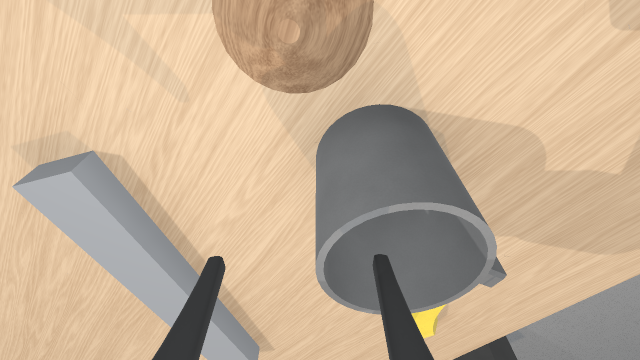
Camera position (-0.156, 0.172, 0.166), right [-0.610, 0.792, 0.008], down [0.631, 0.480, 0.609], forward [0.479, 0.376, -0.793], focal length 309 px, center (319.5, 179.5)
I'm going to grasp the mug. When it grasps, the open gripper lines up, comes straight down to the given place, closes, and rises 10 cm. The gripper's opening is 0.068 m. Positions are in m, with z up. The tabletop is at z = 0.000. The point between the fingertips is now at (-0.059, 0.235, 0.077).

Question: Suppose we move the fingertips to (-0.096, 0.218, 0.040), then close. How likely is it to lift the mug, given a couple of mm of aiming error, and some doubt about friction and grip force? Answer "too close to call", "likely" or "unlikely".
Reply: unlikely

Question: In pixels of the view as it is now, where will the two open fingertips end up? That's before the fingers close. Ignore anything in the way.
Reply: (246, 145) and (389, 143)
